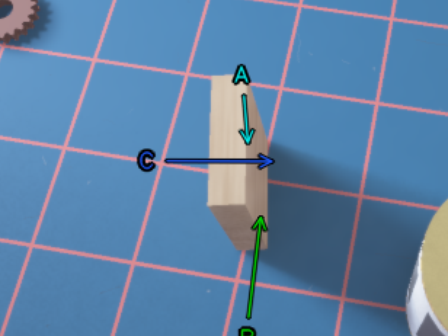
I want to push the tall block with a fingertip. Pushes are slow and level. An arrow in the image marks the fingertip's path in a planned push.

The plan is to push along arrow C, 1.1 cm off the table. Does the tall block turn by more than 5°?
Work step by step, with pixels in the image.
The push goes from [166, 160] to [271, 161].
In the image, it goes mostly right.
The center of mass is at [241, 168]. Projected to the push's height, it's at [250, 187].
The push's line passes above the center of mass.
Pushing right, above the center of mass, turns it clockwise.
Answer: Yes
